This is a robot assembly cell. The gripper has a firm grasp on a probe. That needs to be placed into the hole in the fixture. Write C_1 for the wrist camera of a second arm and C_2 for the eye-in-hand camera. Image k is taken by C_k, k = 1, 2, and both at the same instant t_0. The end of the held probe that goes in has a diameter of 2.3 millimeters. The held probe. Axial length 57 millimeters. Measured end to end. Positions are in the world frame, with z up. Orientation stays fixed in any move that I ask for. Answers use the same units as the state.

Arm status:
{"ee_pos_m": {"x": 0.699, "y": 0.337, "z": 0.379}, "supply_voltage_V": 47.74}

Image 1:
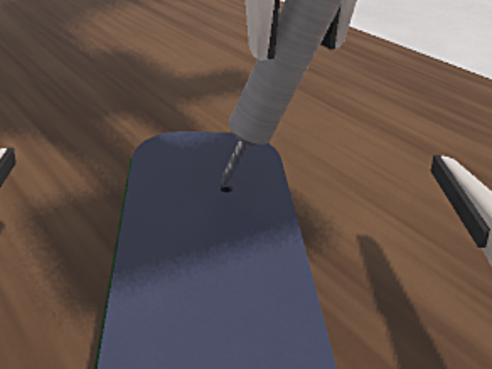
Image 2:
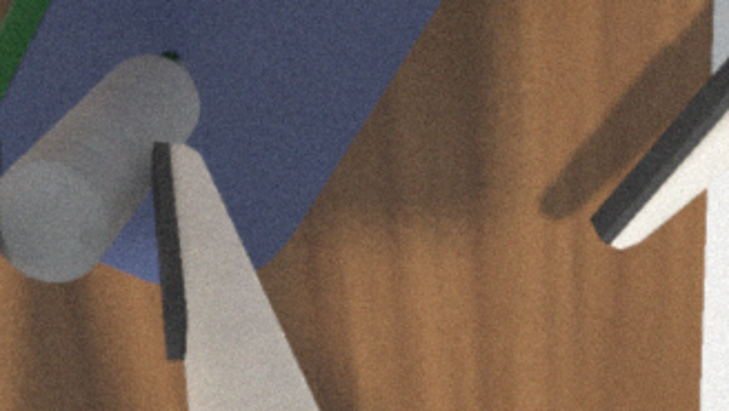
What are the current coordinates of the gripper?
{"x": 0.699, "y": 0.337, "z": 0.379}
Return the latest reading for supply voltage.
47.74 V
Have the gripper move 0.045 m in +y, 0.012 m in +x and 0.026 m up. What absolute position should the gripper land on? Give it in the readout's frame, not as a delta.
{"x": 0.711, "y": 0.382, "z": 0.405}
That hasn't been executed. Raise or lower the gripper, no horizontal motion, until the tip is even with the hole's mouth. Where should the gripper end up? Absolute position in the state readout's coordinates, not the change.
{"x": 0.699, "y": 0.337, "z": 0.378}
